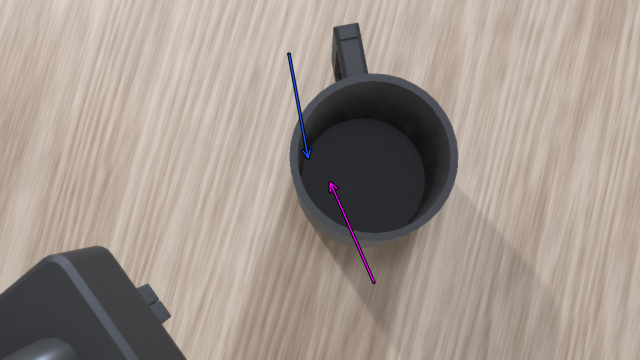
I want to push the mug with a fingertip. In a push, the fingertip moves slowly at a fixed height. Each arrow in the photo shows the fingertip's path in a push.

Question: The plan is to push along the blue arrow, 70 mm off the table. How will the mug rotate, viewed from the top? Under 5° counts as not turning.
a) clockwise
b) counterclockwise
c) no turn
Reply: b
